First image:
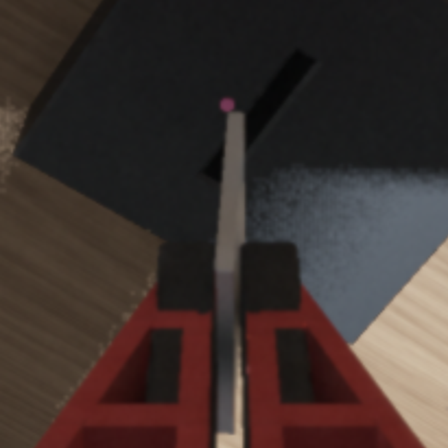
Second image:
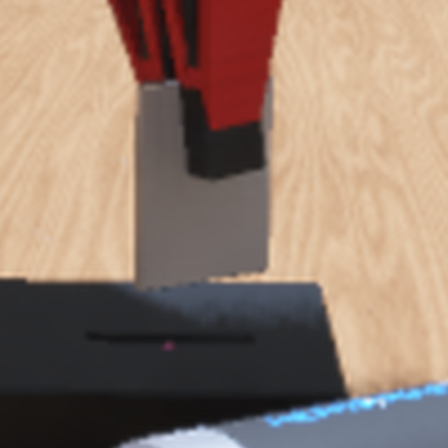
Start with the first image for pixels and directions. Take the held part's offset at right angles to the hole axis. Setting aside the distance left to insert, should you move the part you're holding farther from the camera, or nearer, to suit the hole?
Nearer

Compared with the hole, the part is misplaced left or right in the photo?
Left

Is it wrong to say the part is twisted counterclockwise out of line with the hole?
No

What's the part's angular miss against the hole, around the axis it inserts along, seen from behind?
33.1 degrees counterclockwise

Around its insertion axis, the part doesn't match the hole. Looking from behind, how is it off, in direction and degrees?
Counter-clockwise by 33.1°
